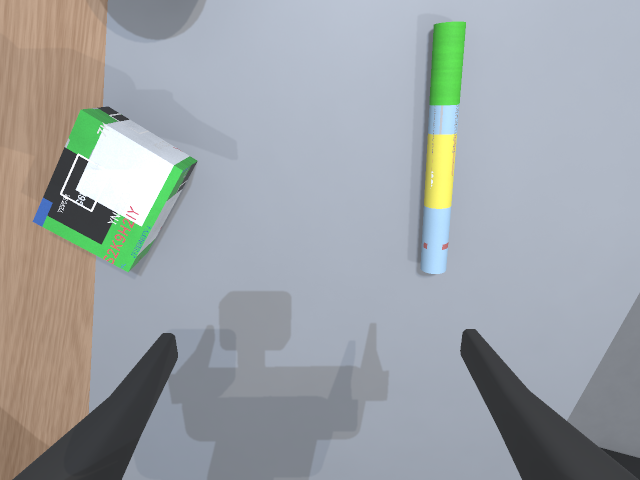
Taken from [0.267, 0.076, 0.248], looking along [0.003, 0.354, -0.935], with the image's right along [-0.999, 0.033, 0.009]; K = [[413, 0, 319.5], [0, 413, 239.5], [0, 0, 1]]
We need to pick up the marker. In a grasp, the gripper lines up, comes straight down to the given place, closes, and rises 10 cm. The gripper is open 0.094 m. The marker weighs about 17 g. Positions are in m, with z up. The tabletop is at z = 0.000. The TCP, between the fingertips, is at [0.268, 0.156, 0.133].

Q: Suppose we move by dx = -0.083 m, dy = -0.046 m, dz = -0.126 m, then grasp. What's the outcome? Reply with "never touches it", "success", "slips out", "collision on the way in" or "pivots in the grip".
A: success

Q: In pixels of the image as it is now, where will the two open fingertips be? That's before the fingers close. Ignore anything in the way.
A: [378, 143] and [541, 141]

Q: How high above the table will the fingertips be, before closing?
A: 0.007 m

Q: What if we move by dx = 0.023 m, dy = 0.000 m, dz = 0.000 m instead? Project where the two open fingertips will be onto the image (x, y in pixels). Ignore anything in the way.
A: [107, 348] and [392, 344]

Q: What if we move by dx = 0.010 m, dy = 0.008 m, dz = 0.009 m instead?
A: [141, 384] and [438, 379]

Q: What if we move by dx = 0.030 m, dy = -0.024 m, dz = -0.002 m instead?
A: [72, 279] and [371, 275]

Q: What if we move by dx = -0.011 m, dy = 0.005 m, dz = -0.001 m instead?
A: [212, 354] and [491, 350]
